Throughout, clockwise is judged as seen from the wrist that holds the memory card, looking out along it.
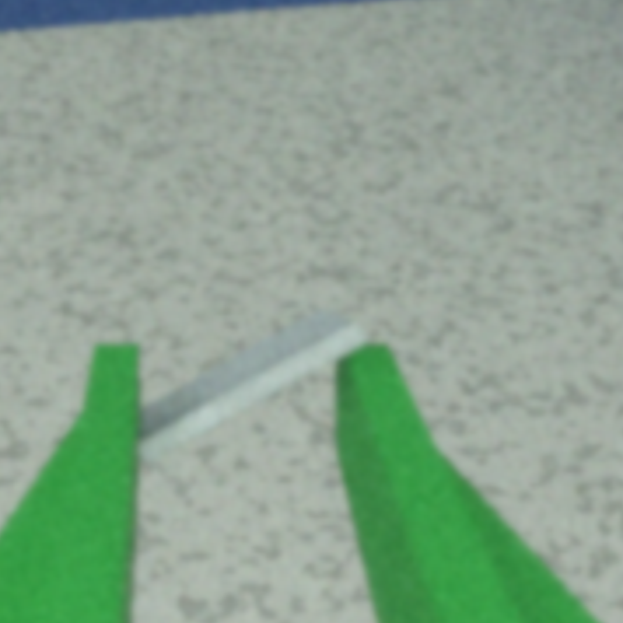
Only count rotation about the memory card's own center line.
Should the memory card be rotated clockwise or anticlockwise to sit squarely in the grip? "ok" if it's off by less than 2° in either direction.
Clockwise
